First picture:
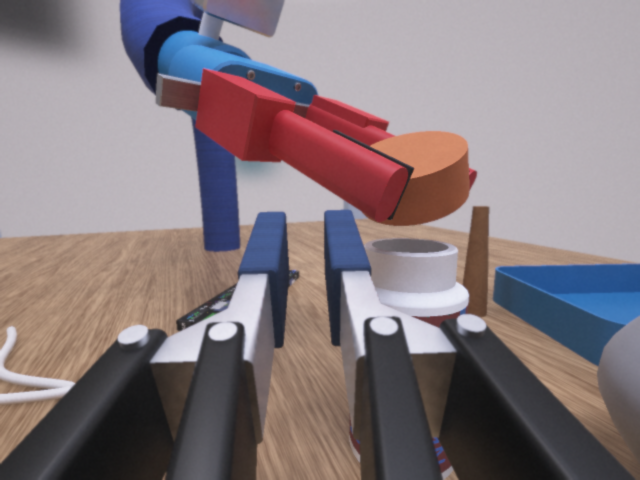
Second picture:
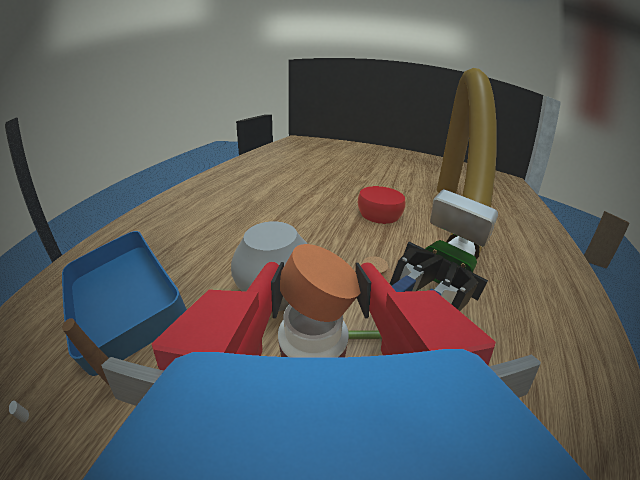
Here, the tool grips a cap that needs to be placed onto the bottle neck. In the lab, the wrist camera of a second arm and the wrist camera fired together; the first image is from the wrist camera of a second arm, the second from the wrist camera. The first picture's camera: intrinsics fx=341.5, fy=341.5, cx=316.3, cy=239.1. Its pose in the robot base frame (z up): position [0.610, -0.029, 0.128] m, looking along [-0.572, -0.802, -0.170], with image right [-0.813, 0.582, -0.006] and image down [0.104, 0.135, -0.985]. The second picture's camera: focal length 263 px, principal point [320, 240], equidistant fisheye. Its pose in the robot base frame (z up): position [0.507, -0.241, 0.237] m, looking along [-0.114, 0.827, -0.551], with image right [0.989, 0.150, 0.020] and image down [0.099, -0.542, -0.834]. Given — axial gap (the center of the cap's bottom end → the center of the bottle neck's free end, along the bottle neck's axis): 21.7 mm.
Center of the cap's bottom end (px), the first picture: [412, 196]
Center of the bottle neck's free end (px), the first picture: [409, 245]
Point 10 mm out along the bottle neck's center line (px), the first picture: [410, 223]
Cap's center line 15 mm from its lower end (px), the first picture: [407, 165]
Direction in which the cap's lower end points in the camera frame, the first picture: [0.27, 0.80, 0.54]
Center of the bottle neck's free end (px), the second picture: [313, 315]
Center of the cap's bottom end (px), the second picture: [312, 293]
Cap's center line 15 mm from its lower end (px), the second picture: [324, 275]
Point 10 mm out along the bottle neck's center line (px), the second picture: [313, 305]
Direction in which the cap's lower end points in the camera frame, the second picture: [-0.48, 0.78, 0.40]
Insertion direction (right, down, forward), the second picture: [-0.02, 0.83, 0.55]
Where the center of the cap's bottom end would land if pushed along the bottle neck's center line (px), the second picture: [312, 315]
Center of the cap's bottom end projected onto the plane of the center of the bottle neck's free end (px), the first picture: [410, 245]
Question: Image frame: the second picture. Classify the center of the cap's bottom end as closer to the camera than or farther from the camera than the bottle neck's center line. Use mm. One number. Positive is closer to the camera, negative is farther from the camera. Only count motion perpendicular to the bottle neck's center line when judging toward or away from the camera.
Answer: 0
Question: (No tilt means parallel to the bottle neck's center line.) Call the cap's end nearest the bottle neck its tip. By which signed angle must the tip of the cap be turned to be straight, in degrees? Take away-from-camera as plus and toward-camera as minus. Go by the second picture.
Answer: +6°
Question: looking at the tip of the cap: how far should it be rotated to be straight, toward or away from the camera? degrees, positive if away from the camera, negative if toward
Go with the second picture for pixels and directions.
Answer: +6°
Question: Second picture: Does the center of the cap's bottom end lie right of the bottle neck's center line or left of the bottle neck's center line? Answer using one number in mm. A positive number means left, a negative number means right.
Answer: 1
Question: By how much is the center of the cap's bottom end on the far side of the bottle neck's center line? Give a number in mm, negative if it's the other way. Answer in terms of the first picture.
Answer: 1
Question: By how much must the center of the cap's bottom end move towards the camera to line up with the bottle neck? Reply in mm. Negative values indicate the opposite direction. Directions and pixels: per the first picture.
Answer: 1
